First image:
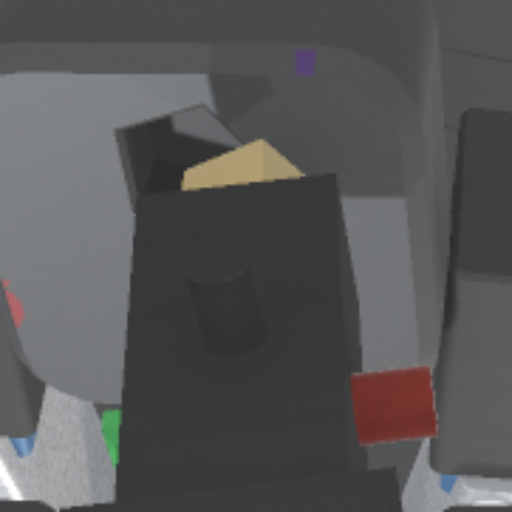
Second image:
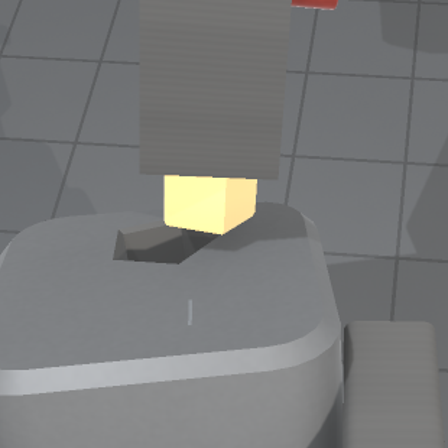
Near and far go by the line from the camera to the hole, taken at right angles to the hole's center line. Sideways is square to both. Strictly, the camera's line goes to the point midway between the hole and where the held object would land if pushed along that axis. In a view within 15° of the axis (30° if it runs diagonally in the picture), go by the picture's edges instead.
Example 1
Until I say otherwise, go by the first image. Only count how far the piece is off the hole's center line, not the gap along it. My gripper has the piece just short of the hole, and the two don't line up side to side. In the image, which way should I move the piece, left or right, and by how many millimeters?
Left, 5 mm

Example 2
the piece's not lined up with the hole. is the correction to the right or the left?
to the left

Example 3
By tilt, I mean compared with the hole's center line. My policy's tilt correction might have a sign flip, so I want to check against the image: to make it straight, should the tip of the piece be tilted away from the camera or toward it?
The tip should be tilted toward the camera.

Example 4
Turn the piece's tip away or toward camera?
toward

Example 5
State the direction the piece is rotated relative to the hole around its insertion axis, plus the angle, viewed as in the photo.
counterclockwise, 2.6°

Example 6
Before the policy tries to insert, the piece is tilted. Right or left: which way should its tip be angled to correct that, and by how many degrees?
Right, 7.6 degrees

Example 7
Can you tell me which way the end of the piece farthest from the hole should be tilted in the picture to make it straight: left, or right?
Left
